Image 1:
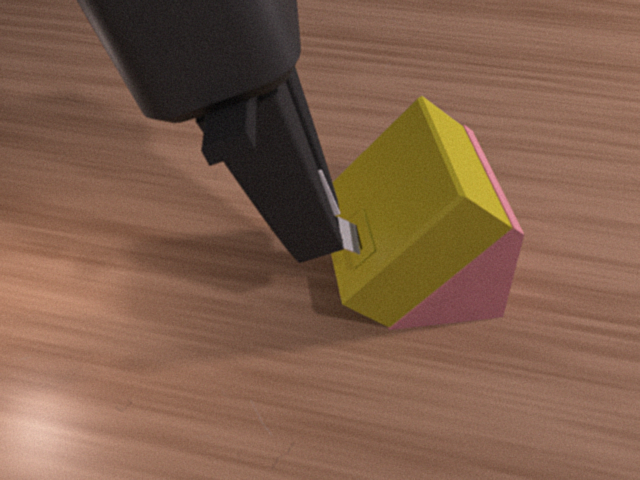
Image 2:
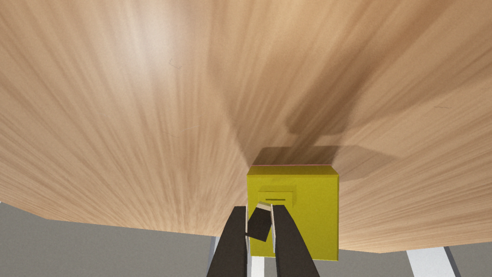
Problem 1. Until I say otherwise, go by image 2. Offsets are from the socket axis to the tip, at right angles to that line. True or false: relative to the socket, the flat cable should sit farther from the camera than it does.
False

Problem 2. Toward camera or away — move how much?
2.4 mm toward the camera.

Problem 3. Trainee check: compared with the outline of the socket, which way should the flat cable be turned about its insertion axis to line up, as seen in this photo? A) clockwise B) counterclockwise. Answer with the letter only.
B

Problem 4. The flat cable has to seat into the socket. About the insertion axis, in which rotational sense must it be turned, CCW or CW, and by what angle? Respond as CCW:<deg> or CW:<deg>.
CCW:12

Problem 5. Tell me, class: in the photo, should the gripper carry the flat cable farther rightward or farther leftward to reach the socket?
It should carry it farther rightward.

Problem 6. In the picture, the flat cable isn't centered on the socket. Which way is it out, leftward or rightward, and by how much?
Leftward, 5.0 mm

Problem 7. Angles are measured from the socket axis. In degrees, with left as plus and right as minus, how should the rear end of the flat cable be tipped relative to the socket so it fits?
-8°

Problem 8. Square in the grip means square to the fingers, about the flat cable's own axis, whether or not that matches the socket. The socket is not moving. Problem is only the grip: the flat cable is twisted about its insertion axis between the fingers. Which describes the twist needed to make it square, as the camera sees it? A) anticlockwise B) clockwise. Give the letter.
A

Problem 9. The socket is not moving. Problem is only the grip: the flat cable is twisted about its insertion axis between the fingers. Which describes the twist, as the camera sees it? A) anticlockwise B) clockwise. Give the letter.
B
